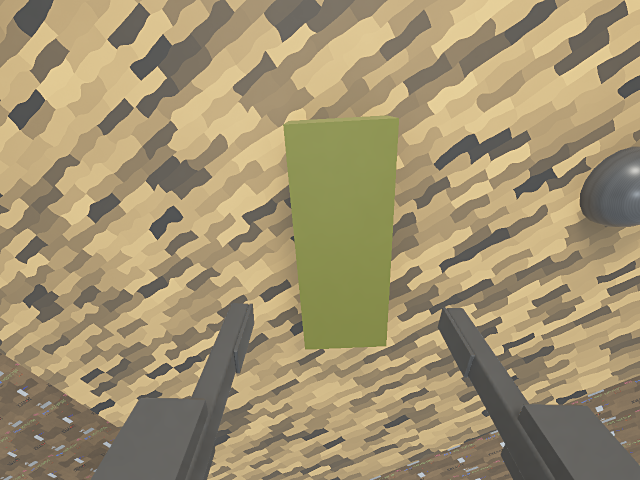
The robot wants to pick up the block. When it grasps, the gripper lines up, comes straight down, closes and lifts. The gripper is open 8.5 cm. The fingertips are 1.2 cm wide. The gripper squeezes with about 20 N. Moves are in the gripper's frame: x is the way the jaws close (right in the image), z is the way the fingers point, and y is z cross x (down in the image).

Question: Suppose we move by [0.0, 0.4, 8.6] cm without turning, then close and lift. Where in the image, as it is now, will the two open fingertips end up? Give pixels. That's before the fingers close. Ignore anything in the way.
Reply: [278, 241] and [395, 244]

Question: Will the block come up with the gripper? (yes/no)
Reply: yes

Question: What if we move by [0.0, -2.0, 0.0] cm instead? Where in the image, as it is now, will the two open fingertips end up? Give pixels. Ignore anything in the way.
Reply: [250, 276] and [448, 281]

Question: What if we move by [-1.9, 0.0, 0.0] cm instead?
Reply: [211, 312] and [398, 316]

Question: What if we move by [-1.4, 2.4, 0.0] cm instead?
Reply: [228, 352] and [402, 355]

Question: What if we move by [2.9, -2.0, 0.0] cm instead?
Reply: [319, 277] and [516, 282]
